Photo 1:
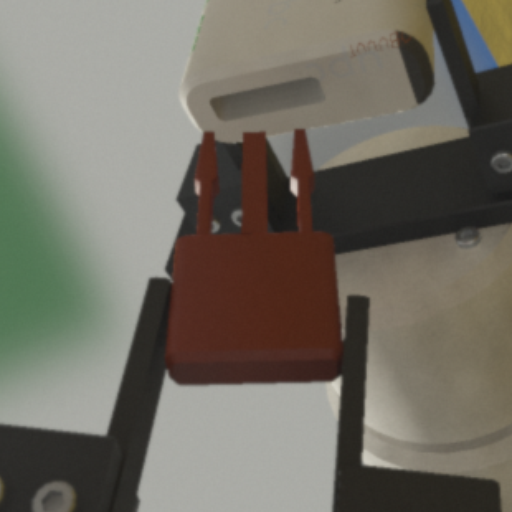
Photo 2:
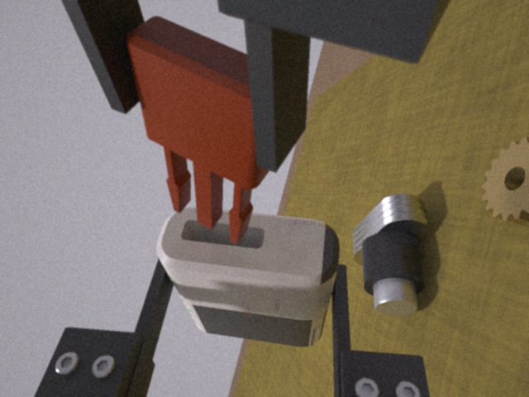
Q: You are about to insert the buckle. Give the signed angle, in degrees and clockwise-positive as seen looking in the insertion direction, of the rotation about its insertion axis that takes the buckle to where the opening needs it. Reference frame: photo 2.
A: -19.6°
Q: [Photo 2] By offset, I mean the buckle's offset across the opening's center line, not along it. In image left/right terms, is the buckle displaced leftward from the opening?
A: Yes
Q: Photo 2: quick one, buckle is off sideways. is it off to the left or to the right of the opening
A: to the left
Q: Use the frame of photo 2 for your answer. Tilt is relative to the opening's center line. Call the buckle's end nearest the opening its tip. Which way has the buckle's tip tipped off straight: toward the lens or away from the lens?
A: Away from the lens, by 3.9°.
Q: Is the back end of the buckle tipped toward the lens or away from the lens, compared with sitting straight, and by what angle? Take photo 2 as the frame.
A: Toward the lens, 3.9°
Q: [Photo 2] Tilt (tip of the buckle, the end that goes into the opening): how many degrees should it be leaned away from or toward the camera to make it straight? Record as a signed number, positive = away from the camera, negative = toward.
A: -3.9°
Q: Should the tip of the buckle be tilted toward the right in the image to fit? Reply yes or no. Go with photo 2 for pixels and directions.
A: yes
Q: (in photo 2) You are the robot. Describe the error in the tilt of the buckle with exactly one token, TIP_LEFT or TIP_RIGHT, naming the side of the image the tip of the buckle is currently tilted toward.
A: TIP_LEFT
